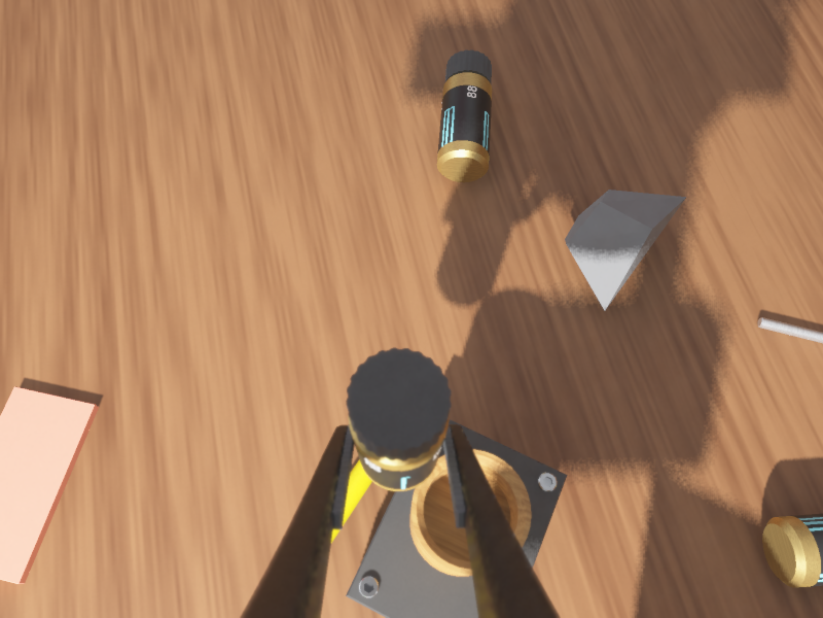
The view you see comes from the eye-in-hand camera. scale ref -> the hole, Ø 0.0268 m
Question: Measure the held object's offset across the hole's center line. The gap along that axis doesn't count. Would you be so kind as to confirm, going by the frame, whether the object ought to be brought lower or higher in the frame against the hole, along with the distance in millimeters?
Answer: Lower, 15.6 mm
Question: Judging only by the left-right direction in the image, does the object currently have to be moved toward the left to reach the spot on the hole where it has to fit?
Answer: No
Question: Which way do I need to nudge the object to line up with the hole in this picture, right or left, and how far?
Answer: Right, 20.3 mm
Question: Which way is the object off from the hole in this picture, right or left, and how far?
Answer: Left, 20.3 mm
